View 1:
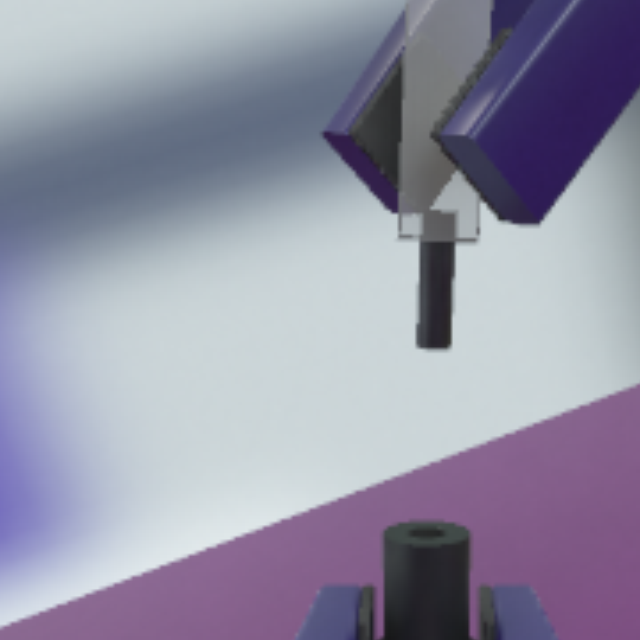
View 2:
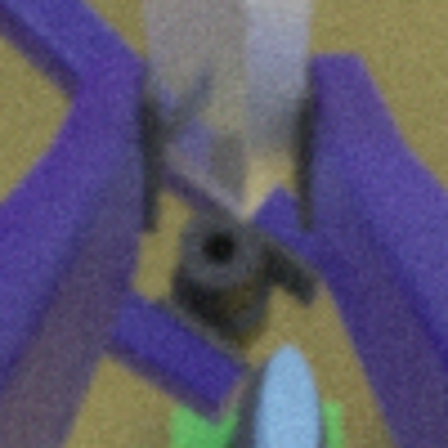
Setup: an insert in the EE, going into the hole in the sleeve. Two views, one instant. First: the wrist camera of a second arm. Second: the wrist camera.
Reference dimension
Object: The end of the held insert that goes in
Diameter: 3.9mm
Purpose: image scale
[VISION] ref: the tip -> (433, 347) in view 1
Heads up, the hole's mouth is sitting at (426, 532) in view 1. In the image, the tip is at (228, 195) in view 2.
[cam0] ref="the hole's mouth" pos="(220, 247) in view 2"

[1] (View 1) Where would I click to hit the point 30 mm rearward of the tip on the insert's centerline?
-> (446, 64)

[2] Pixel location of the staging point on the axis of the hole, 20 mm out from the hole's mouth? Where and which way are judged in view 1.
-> (426, 361)

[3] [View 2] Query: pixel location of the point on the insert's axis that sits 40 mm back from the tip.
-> (227, 52)

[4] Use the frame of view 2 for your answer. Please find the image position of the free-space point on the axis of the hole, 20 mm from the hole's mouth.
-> (219, 184)

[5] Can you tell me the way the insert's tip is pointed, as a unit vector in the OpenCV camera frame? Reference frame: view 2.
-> [0.03, 0.40, 0.92]

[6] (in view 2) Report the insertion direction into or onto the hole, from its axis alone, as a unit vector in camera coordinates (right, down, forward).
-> [0.03, 0.45, 0.89]

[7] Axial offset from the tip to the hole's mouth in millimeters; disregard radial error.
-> 21.2 mm

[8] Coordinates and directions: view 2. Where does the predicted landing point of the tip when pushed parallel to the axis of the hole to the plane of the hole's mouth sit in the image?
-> (229, 260)

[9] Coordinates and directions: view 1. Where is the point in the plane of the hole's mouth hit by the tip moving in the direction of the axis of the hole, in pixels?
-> (433, 528)

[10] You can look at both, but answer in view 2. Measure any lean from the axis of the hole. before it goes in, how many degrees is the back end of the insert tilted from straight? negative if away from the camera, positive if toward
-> +3°

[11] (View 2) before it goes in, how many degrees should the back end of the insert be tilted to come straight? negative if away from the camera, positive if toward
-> -3°

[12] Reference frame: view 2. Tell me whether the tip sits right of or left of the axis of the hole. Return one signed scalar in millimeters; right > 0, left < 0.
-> 1.0

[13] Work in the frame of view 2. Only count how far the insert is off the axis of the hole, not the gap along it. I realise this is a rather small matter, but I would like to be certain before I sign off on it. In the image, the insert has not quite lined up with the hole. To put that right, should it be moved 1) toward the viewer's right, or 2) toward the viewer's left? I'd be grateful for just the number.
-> 2

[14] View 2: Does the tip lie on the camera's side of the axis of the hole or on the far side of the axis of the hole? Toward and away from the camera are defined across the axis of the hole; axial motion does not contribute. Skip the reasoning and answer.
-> Camera's side
